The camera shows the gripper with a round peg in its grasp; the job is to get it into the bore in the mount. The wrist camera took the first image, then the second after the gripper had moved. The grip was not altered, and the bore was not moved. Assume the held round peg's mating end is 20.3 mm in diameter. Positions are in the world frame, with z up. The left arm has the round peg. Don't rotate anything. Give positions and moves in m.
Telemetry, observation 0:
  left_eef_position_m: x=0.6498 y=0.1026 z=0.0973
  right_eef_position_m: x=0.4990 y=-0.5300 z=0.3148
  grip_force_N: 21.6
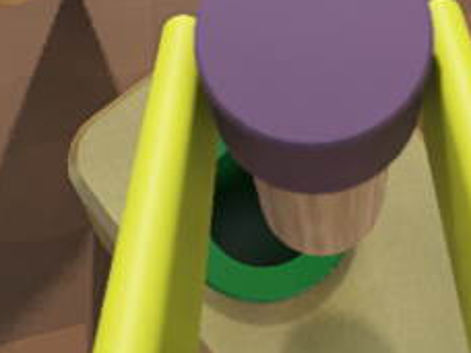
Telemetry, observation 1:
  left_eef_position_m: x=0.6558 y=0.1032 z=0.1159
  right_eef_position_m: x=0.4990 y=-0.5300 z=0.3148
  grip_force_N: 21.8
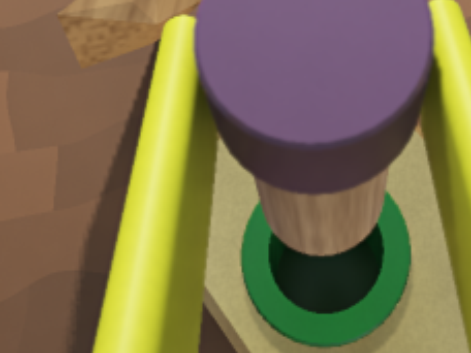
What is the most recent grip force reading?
21.8 N

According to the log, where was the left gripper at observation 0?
x=0.6498 y=0.1026 z=0.0973
